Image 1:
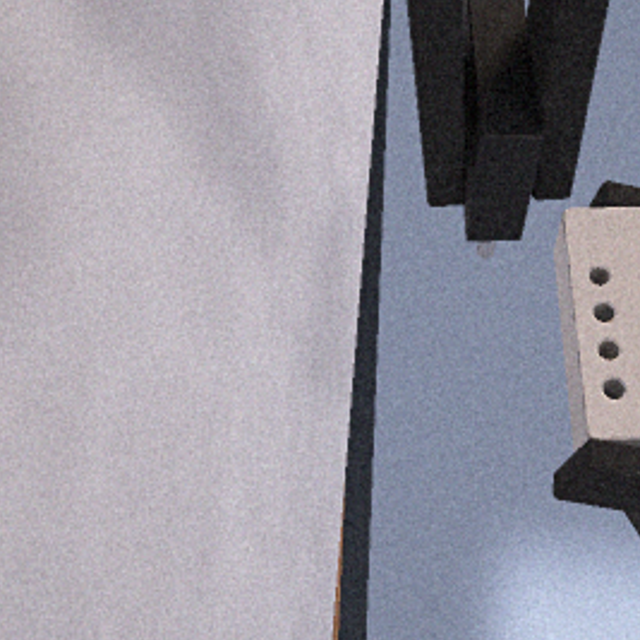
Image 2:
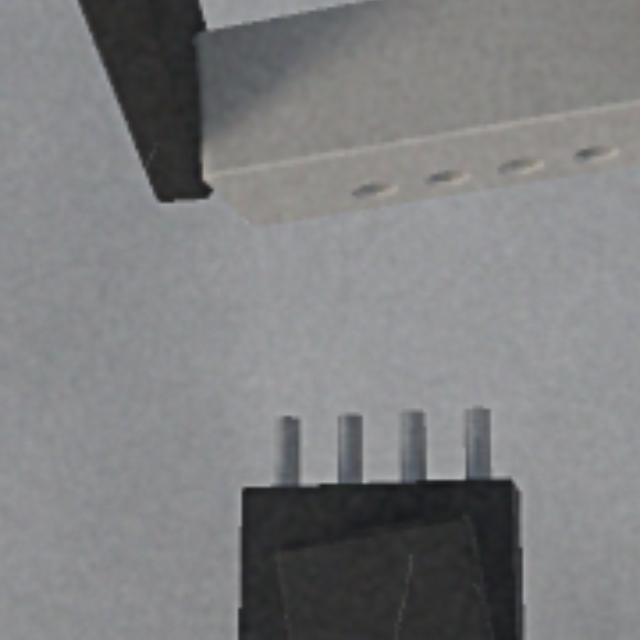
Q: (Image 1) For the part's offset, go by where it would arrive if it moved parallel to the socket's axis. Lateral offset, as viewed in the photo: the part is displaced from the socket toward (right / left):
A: Left

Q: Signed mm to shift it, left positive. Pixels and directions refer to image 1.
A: -28 mm

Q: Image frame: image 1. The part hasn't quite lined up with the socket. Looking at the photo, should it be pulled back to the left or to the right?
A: It should be pulled back to the right.

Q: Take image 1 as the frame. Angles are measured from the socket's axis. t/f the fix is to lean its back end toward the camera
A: true

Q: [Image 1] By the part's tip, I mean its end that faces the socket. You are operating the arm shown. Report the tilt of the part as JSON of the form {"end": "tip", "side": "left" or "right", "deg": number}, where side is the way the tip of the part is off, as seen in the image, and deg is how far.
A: {"end": "tip", "side": "left", "deg": 1.9}

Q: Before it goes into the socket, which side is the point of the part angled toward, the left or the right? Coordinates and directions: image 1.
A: It's angled toward the left.

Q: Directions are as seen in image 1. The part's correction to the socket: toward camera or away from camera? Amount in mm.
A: Toward camera, 11 mm.

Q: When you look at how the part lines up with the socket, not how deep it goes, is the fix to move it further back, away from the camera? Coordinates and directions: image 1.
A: No
